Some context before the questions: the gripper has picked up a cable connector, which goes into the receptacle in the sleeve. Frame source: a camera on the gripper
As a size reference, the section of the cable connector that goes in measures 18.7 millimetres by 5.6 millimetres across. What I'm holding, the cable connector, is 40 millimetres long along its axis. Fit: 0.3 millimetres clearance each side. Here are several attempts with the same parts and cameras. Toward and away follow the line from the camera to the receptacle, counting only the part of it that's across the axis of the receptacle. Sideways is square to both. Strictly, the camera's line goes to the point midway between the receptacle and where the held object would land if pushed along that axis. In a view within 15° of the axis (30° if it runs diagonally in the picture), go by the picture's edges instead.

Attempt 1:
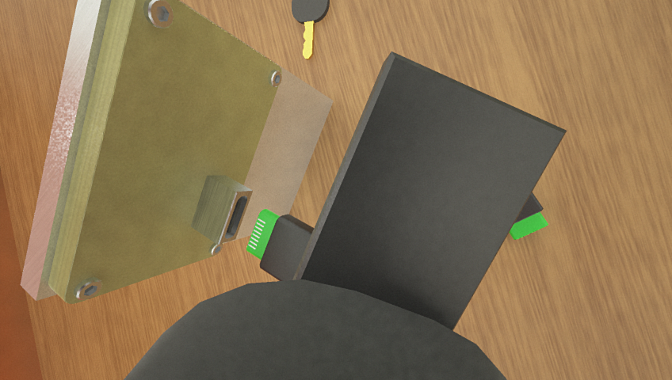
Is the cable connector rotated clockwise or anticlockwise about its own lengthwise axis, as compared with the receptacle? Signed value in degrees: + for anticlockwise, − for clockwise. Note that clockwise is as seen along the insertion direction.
0
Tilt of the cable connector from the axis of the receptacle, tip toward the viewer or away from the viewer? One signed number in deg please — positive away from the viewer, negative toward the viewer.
0
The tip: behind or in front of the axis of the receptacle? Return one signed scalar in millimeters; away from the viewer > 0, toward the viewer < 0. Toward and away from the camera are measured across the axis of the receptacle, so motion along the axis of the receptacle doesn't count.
0
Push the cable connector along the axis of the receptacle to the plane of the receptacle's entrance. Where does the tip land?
(236,217)
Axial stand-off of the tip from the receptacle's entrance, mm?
11 mm

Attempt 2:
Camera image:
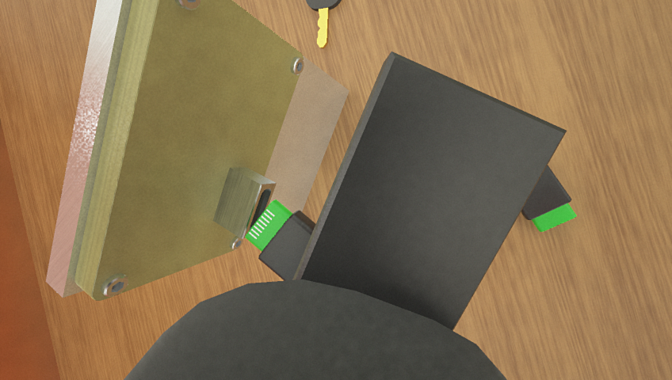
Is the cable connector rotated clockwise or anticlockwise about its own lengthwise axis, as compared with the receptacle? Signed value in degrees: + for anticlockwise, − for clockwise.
-2
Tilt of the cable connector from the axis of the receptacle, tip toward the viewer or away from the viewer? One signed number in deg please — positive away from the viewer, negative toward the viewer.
-18
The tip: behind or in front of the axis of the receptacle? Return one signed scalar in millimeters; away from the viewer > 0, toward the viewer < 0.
-6
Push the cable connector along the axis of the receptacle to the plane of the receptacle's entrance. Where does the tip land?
(250,212)
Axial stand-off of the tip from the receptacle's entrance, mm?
5 mm

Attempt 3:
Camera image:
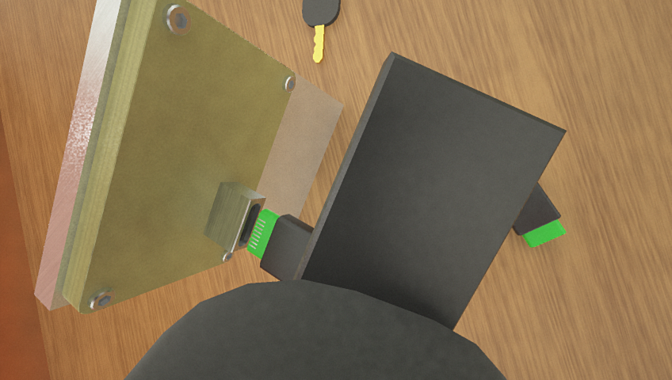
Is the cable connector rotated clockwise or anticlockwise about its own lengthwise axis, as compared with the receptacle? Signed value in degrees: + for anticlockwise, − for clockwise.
0
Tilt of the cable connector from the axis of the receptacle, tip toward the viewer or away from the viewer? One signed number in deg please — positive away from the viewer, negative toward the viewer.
0
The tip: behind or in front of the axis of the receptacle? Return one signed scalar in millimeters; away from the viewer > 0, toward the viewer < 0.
0
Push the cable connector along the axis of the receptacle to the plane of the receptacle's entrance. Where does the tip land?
(249,225)
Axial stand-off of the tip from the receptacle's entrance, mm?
4 mm

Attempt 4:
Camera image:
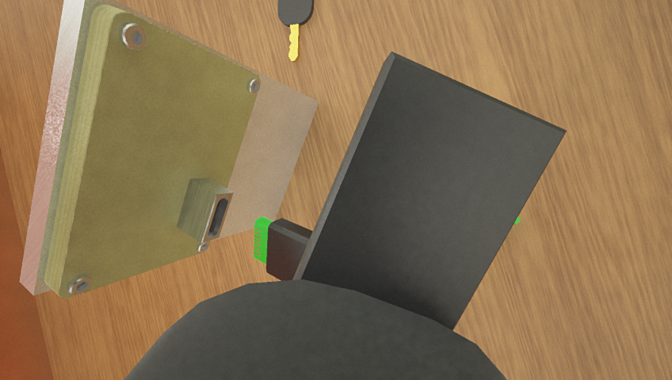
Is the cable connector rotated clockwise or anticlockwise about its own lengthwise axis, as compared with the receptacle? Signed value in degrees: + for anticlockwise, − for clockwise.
12
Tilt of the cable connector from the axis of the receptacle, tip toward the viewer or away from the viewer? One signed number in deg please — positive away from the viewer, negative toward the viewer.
12
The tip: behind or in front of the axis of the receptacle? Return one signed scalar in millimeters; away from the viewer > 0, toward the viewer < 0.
-1
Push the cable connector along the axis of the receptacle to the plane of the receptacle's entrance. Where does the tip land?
(219,213)
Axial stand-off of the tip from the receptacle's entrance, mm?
22 mm

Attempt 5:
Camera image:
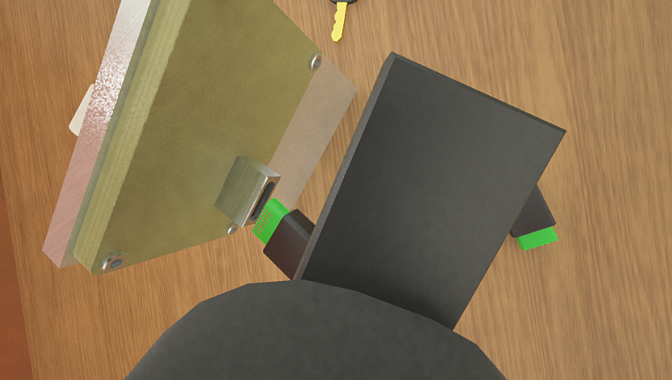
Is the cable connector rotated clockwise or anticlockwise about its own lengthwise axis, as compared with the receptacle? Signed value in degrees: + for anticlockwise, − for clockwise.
16
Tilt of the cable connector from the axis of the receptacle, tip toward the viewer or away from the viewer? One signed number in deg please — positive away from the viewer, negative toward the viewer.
-5
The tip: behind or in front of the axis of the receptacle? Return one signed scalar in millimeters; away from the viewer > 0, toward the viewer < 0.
-2
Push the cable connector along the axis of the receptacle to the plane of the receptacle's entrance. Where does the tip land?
(253,207)
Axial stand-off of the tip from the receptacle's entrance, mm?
5 mm

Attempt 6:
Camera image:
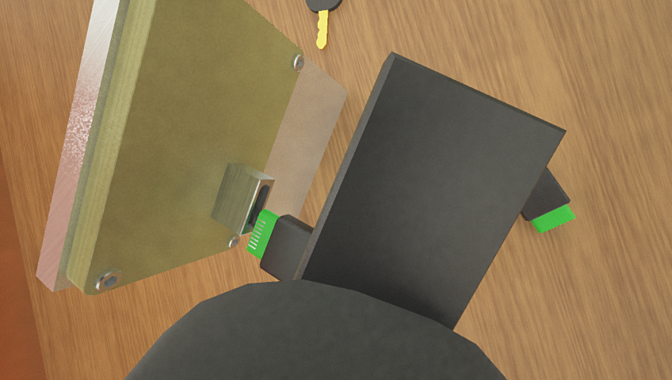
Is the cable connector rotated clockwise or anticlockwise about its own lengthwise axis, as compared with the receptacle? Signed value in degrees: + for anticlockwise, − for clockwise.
0
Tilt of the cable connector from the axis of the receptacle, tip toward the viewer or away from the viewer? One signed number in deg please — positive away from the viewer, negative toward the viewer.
0
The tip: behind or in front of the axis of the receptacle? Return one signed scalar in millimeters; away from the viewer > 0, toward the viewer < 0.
5
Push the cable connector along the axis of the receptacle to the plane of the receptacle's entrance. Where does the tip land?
(252,227)
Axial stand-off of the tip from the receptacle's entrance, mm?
2 mm

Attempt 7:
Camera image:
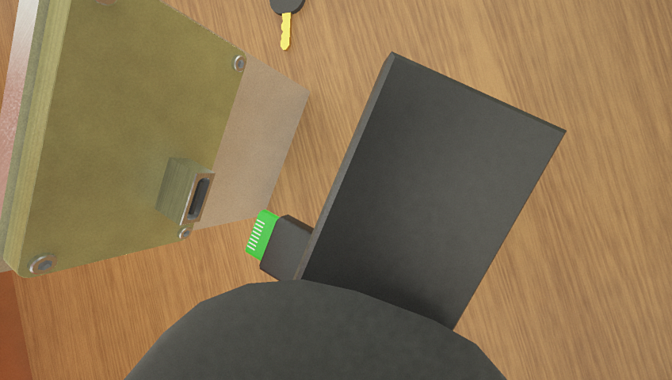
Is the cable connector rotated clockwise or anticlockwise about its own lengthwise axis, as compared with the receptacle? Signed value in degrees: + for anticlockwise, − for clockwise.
0
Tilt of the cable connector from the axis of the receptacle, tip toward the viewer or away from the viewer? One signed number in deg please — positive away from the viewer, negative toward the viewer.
-2
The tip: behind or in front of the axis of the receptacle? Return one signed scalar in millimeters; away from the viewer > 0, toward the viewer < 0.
2
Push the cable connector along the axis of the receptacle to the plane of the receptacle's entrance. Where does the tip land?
(203,198)
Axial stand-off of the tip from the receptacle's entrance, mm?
29 mm

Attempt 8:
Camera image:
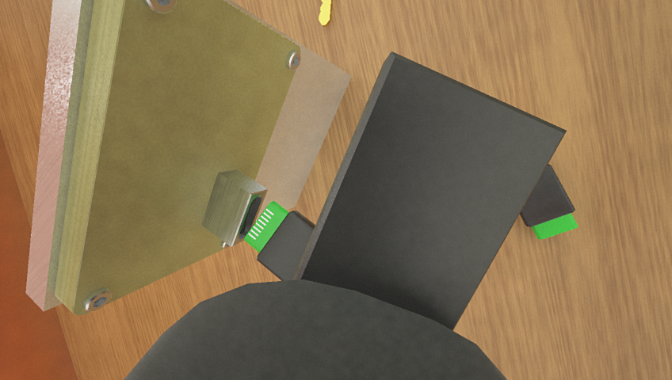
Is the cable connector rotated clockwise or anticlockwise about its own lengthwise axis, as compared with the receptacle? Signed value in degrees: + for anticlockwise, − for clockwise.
-19
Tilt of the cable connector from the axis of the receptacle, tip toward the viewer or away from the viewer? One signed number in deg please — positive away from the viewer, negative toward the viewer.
-6
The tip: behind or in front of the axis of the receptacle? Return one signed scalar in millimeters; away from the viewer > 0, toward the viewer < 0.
2
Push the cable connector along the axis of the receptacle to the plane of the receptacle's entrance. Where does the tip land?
(254,216)
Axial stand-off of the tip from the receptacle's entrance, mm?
3 mm
